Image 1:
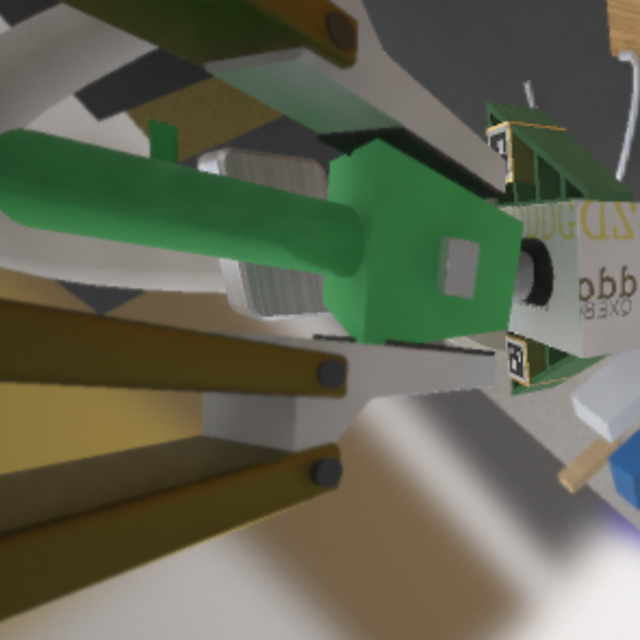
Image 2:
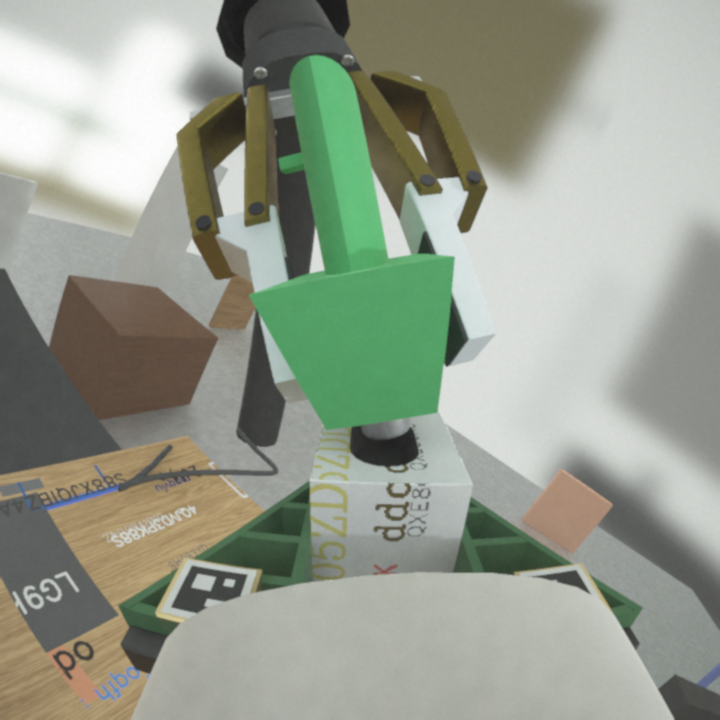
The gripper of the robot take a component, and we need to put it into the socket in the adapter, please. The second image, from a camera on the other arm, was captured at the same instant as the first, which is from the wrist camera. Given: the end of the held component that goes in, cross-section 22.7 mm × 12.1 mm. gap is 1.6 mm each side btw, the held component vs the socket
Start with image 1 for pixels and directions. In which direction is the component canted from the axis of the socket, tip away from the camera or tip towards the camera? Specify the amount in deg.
away, 1 degree
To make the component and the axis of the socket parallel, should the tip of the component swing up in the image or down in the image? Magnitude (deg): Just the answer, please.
up, 13 degrees
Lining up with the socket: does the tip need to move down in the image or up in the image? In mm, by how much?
up, 1 mm
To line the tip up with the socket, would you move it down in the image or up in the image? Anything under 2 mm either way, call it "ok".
ok
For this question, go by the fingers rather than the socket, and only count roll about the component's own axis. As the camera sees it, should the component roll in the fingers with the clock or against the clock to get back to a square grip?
against the clock
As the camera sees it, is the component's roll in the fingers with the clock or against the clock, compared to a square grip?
with the clock
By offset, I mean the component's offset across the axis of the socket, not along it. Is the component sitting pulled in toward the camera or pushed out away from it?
Pulled in toward the camera, 2 mm.
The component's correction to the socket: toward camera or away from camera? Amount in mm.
Away from camera, 2 mm.
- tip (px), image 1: x=515, y=275
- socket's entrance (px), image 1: x=528, y=271
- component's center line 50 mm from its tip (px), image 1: x=281, y=228
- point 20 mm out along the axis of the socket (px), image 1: x=454, y=275
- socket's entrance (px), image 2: x=383, y=439
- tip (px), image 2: x=386, y=419
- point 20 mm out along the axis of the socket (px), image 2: x=388, y=364
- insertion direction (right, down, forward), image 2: [-0.05, 0.96, 0.27]
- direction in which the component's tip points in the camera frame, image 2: [0.18, 0.94, 0.27]
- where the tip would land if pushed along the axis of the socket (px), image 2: x=385, y=436
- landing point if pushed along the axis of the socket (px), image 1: x=531, y=274
